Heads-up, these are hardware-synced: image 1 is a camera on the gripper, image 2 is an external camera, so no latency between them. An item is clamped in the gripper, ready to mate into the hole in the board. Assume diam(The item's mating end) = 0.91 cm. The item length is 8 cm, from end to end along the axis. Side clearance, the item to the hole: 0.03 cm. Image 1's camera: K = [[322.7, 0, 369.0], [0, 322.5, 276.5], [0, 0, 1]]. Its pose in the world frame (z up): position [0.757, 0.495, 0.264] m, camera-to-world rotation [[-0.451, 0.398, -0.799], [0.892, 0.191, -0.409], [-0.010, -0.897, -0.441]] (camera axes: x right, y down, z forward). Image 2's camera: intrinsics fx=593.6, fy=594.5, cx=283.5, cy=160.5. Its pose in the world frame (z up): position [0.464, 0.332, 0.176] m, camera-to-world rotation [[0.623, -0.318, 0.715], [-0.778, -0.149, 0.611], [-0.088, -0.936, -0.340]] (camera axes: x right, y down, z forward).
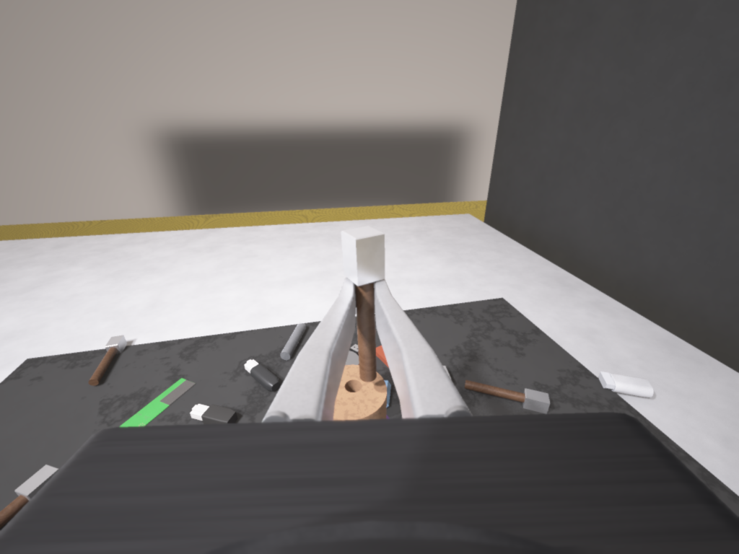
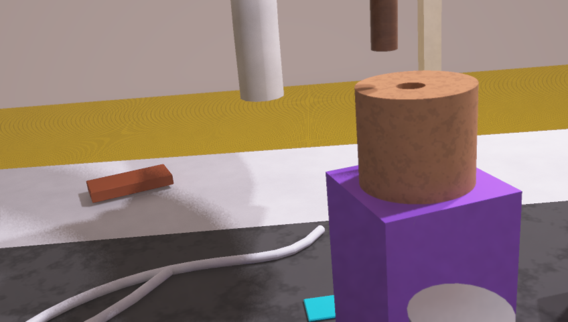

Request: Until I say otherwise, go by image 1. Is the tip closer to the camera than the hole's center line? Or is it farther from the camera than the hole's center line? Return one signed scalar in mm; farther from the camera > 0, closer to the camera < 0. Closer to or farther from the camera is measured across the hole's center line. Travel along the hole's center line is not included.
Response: -5.2
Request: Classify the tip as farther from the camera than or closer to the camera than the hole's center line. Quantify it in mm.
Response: Closer, 5.2 mm
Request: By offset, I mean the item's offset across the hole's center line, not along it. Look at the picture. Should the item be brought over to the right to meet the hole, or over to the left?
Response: left
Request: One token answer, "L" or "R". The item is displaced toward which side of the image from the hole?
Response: R
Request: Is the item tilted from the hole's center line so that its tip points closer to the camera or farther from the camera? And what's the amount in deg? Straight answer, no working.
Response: Closer, 1 degree
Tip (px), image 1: (368, 376)
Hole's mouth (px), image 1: (353, 386)
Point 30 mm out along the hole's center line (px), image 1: (351, 343)
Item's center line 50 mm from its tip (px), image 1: (364, 293)
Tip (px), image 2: (384, 48)
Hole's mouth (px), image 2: (410, 85)
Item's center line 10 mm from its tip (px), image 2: (383, 18)
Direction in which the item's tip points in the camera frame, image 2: [0.07, 0.93, 0.36]
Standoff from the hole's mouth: 11.8 mm
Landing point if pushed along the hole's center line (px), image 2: (385, 83)
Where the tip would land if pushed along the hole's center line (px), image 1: (368, 392)
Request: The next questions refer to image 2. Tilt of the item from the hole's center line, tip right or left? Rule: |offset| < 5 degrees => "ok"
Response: ok
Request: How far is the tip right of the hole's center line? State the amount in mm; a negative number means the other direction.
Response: -8.4
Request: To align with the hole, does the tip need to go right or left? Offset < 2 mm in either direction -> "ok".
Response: Right
